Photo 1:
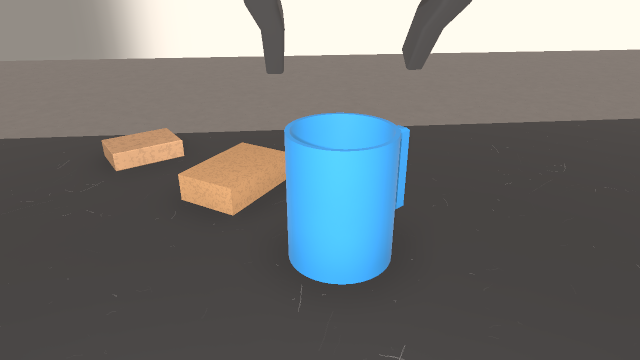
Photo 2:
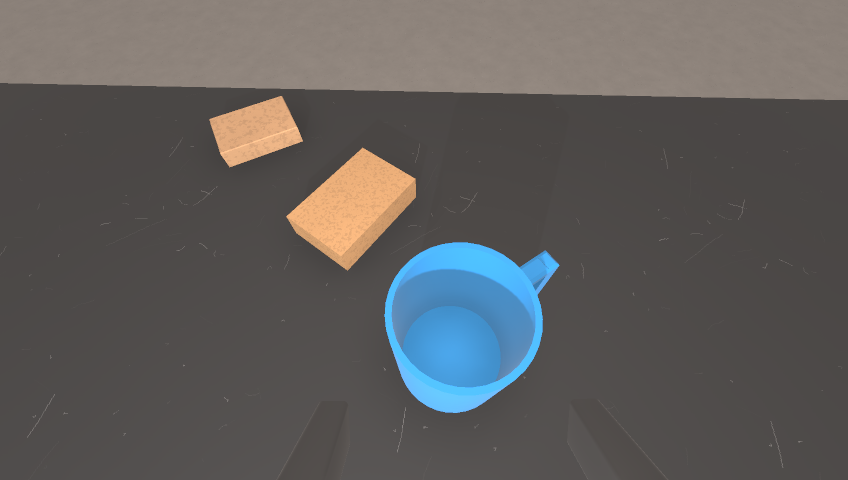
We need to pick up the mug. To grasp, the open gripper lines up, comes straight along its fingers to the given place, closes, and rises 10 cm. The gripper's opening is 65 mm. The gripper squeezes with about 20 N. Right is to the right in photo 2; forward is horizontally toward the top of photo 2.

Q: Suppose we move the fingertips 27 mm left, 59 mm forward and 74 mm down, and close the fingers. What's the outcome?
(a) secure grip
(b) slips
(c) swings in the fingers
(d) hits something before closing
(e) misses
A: a
